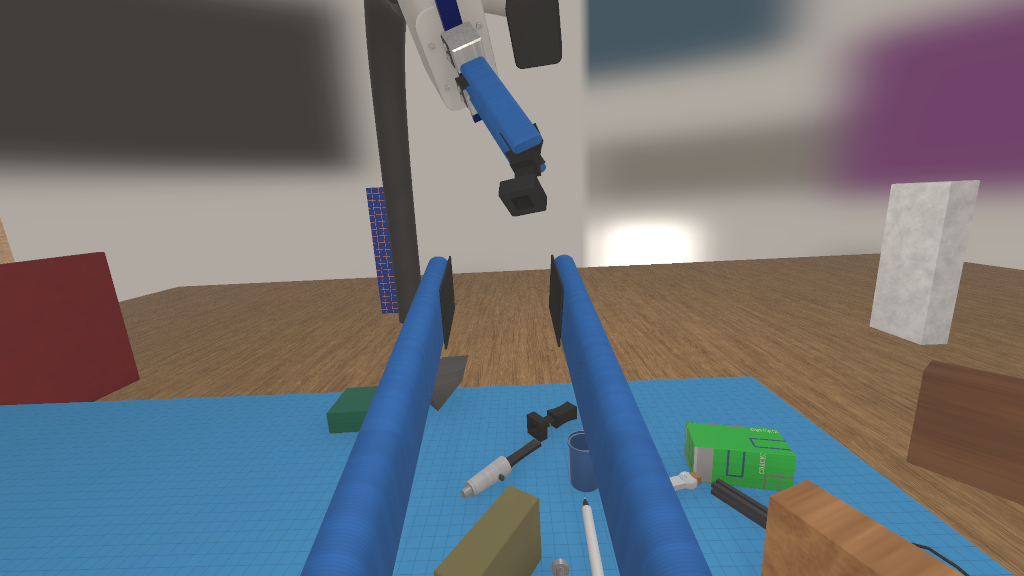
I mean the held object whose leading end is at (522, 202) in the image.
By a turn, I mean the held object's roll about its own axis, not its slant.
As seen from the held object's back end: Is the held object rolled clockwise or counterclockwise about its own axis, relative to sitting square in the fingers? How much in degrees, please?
13° clockwise
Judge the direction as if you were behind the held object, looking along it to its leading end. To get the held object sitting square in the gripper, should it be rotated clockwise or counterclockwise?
counterclockwise
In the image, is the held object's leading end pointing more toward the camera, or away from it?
toward
